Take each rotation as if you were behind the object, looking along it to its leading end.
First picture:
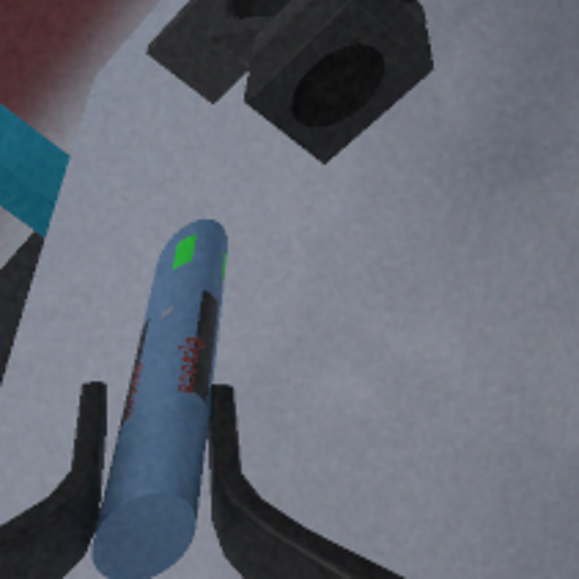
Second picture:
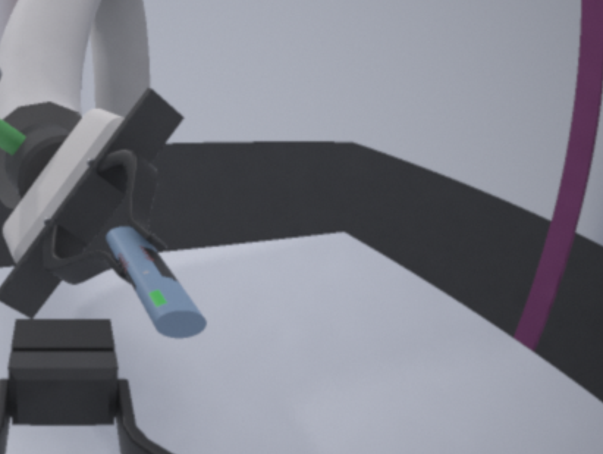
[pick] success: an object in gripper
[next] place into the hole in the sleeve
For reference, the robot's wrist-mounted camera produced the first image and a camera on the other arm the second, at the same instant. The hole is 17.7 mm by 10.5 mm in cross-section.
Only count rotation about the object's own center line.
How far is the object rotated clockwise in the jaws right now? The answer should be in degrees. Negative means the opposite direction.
+26
